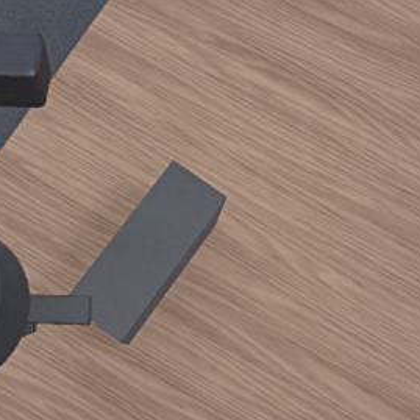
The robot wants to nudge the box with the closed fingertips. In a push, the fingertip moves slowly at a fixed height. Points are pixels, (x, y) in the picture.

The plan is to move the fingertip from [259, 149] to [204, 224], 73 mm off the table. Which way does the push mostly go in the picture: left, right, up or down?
down

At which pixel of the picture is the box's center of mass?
[149, 258]

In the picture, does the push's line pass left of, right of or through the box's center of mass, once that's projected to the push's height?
Right of it

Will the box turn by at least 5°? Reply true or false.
true
